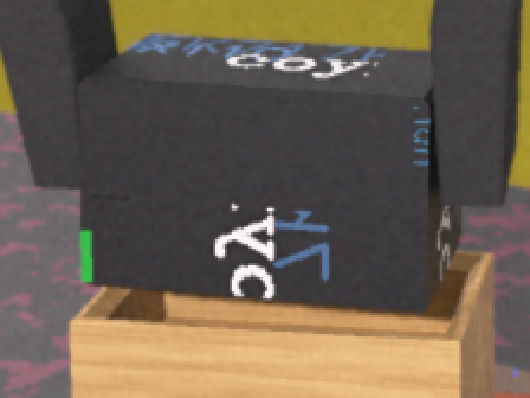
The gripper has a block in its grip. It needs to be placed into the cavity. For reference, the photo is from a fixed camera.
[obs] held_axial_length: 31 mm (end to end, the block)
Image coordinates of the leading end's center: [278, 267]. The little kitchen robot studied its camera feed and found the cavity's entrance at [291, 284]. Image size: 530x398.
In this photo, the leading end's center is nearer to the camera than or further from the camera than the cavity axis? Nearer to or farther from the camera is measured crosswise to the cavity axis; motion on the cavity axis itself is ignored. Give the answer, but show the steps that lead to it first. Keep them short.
Leading end at [278, 267], cavity at [291, 284]
Gap along the axis ≈ 5.5 mm
Pushed straight in, it lands at [278, 302]
Its miss has a component of 16.4 px nearer to the camera
Scale that way ≈ 2.71 px/mm
Offset = 16.4 / 2.71 = 6.1 mm
Answer: nearer
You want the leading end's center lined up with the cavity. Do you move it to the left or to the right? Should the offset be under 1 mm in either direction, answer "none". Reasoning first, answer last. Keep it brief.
Leading end at [278, 267], cavity at [291, 284]
Gap along the axis ≈ 5.5 mm
Pushed straight in, it lands at [278, 302]
Its miss has a component of 13.3 px to the left
Scale that way ≈ 6.67 px/mm
Offset = 13.3 / 6.67 = 2.0 mm
Answer: right
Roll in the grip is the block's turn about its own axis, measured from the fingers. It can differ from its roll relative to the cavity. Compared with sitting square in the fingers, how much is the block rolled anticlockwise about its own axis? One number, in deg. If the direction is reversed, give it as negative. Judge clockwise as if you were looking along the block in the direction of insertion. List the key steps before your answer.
Across its leading end, its midline runs from [123, 253] to [437, 280]
Square in the fingers, that would run from [122, 255] to [438, 279]
So it's rolled about 1° clockwise
Answer: -1
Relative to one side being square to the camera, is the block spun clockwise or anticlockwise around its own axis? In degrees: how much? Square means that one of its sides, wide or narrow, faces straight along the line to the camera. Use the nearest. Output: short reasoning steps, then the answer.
Across its leading end, its midline runs from [123, 253] to [437, 280]
Square to the camera, that would run from [111, 273] to [440, 261]
So it's rolled about 17° clockwise
Answer: clockwise, 17°
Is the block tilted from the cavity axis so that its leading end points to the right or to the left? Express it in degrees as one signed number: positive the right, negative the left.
-1
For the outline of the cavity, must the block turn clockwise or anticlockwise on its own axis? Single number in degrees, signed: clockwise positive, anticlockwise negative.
-1
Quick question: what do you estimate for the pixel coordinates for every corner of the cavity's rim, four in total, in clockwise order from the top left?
[161, 244], [470, 259], [441, 331], [99, 312]
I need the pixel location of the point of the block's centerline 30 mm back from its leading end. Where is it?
[278, 71]
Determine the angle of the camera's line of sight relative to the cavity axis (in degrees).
67°
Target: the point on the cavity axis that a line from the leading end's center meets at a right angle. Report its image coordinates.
[290, 250]
